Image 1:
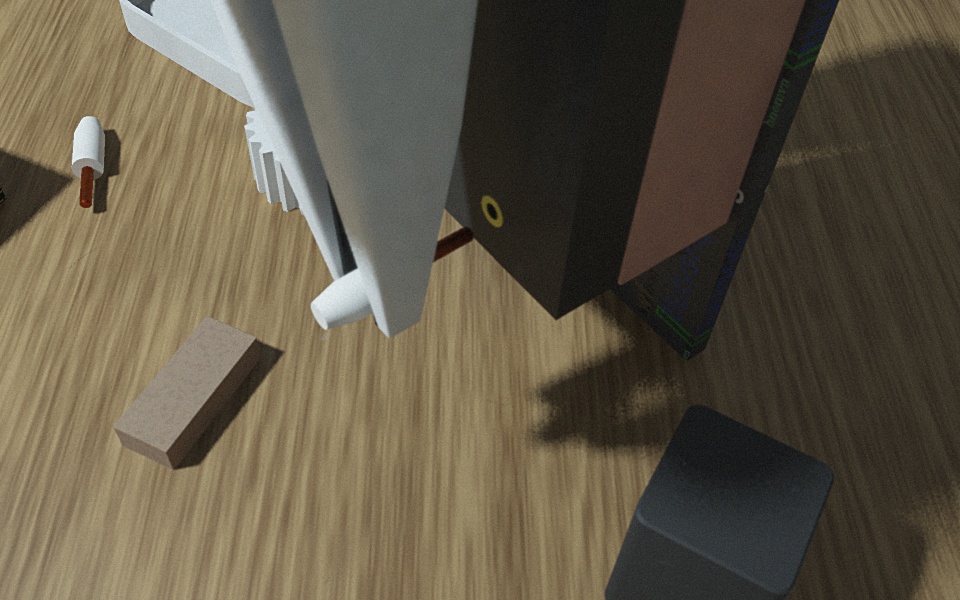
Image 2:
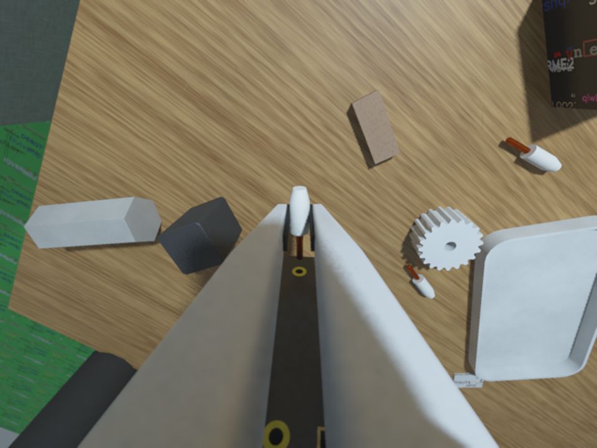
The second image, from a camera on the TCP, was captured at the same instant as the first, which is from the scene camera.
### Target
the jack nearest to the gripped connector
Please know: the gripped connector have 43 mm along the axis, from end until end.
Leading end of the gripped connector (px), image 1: (470, 232)
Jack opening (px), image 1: (492, 211)
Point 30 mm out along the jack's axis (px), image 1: (388, 264)
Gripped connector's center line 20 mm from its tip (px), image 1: (402, 270)
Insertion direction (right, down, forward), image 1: [0.80, -0.44, 0.41]
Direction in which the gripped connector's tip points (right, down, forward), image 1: [0.79, -0.47, 0.40]
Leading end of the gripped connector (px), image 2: (299, 258)
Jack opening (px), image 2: (299, 271)
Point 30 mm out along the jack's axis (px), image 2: (299, 225)
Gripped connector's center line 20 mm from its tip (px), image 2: (299, 228)
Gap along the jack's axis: 7 mm
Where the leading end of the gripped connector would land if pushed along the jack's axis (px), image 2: (299, 267)
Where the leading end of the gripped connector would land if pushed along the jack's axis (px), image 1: (491, 221)
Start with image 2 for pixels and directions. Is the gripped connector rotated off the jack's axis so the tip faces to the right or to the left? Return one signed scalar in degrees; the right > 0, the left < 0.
1
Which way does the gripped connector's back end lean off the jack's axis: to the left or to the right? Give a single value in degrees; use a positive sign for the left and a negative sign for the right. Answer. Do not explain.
1
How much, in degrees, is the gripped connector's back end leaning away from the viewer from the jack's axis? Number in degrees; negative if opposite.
1
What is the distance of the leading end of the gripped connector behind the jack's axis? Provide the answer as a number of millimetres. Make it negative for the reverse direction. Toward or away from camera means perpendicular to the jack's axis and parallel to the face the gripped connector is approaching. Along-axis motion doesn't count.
3
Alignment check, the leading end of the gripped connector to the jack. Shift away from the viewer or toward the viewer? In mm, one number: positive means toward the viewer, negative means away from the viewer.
3
